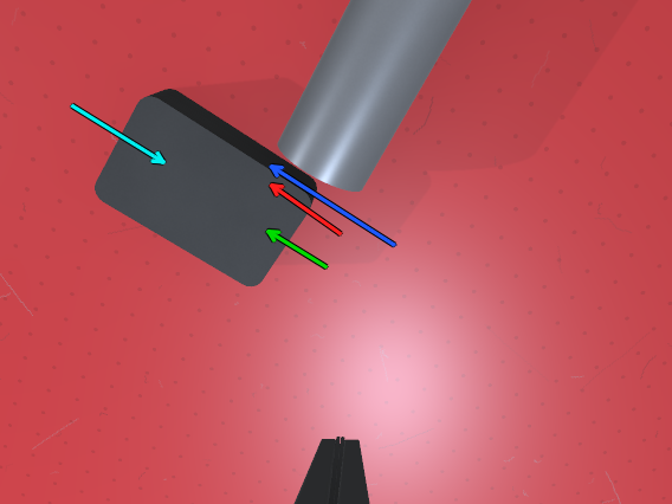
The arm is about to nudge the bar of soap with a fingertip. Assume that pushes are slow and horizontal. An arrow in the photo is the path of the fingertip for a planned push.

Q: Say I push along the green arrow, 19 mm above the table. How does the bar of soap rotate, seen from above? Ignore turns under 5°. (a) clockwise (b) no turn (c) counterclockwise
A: b
